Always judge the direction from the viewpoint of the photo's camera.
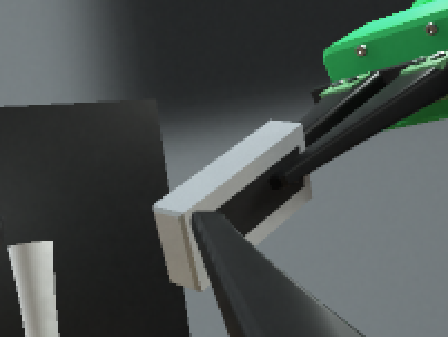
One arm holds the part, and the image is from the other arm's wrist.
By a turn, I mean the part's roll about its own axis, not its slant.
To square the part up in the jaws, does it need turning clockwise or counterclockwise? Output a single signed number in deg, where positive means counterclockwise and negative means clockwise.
18
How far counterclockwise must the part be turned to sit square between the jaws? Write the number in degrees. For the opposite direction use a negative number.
18
